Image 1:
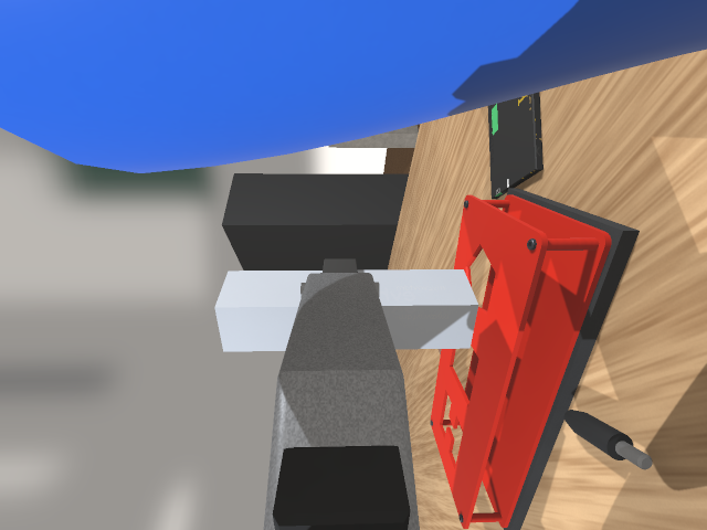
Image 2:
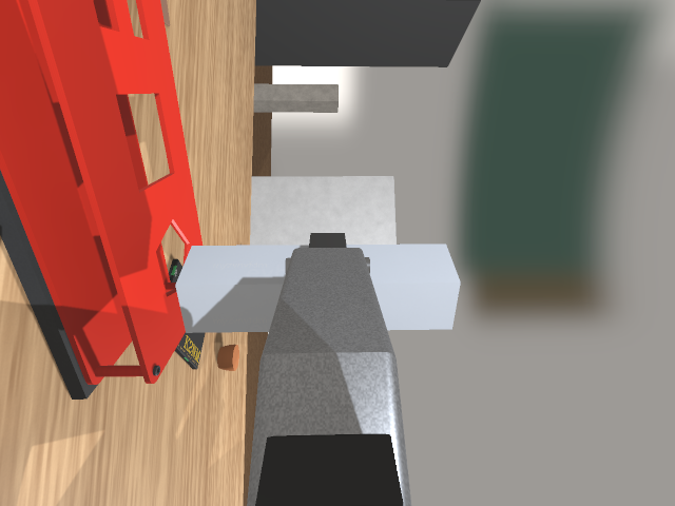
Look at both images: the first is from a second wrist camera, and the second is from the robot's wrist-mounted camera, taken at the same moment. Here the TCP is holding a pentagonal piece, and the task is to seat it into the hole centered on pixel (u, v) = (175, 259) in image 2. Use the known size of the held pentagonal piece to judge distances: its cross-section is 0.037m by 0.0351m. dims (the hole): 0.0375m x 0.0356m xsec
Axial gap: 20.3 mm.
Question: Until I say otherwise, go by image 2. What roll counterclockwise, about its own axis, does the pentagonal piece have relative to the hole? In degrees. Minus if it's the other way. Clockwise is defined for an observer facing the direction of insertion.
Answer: 0
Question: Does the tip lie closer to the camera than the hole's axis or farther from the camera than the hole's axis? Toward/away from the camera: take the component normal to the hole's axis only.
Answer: Closer
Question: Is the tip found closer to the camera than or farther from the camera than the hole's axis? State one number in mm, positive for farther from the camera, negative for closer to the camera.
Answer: -27.5
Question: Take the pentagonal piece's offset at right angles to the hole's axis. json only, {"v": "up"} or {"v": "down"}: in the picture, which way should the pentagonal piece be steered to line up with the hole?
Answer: {"v": "up"}
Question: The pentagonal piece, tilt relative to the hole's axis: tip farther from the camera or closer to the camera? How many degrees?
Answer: 0°
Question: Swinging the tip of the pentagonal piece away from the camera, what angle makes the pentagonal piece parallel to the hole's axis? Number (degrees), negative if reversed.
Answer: 0
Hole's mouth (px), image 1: (478, 280)
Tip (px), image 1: (462, 309)
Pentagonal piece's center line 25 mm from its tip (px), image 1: (410, 309)
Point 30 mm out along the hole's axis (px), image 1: (426, 281)
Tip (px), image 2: (194, 289)
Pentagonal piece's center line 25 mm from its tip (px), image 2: (251, 288)
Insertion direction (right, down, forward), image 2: [-1.00, 0.01, -0.03]
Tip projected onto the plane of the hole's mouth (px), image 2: (147, 289)
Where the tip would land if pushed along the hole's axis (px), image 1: (503, 308)
